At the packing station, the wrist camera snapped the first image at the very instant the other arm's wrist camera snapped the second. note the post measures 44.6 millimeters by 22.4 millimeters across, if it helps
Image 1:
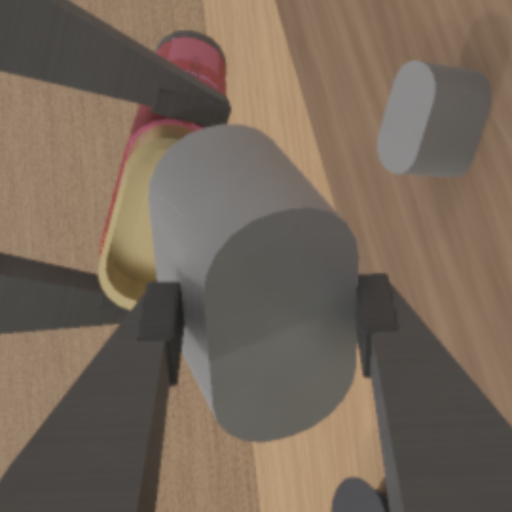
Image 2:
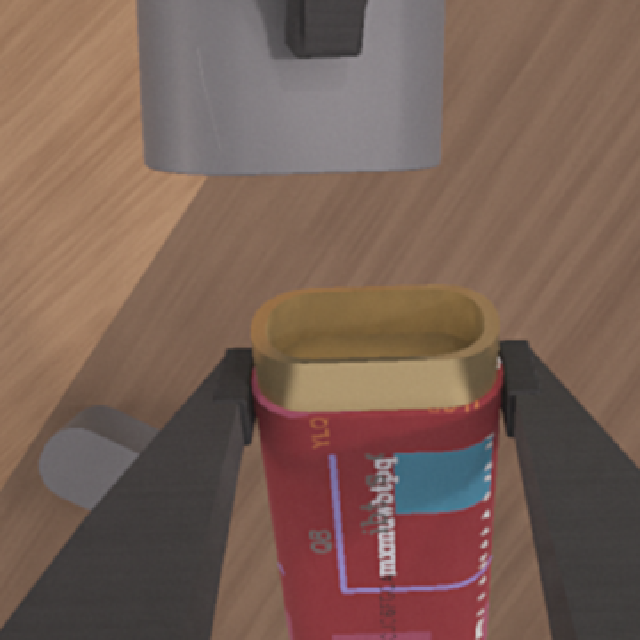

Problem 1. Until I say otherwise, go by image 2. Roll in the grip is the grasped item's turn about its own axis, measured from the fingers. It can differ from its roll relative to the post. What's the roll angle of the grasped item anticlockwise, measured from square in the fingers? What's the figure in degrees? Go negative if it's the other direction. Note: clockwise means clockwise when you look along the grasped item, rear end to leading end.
-1

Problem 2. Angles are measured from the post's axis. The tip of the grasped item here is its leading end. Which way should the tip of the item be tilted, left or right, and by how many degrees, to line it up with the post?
Right, 4 degrees

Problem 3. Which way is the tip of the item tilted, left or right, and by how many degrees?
Left, 4 degrees

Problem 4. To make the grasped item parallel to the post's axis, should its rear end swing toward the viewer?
yes

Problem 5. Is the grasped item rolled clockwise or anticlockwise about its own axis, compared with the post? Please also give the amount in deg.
anticlockwise, 21°

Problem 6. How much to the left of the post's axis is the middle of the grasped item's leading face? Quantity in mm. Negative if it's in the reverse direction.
11.9

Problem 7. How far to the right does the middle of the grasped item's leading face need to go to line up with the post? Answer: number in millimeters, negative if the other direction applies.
11.9

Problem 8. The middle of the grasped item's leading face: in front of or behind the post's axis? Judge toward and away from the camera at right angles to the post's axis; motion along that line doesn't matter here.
behind

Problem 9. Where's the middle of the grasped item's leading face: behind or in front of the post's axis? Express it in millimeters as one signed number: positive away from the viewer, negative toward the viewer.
12.4
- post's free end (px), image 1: (158, 228)
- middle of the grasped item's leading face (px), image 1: (221, 236)
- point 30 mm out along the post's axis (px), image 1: (149, 284)
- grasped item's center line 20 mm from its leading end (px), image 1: (255, 288)
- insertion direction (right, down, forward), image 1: [-0.07, -0.38, 0.92]
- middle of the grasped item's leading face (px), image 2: (296, 163)
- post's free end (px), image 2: (375, 322)
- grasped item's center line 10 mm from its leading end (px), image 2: (296, 104)
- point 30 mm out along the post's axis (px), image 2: (368, 173)
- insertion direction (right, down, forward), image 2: [0.01, 0.81, 0.59]
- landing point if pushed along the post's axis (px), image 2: (308, 287)
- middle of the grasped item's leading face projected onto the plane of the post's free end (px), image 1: (221, 192)

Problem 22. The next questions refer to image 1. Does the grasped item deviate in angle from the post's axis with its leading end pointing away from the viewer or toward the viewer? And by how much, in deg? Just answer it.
toward, 7°

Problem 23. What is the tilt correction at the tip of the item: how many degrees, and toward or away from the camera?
7° away from the camera

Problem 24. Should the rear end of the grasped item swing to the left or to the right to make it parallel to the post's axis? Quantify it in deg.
left, 20°
